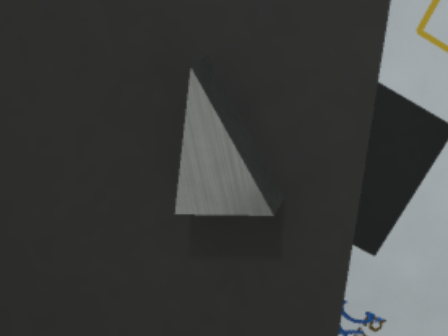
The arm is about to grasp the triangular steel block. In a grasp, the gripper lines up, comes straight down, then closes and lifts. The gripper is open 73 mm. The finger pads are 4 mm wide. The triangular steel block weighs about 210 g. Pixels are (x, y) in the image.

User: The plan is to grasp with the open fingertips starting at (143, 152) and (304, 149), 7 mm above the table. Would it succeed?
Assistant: Yes
